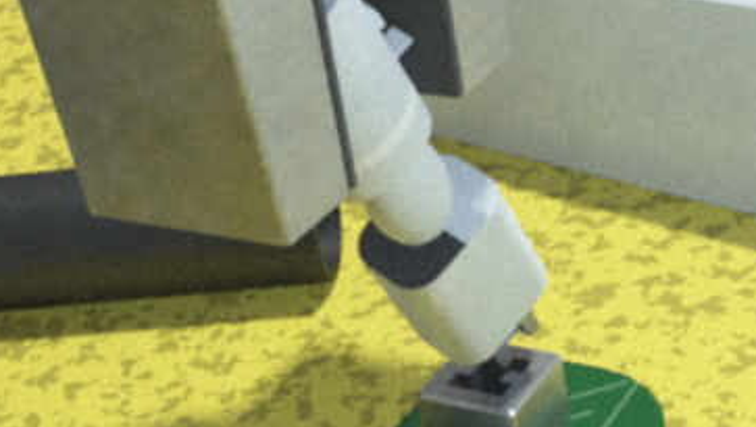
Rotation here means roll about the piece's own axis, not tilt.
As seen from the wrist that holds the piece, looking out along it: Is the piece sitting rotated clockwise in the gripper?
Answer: Yes
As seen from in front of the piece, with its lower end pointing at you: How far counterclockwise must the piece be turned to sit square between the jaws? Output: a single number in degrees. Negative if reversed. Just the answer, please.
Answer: -19
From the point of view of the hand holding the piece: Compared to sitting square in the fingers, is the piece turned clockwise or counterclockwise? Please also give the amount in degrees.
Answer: 19 degrees clockwise
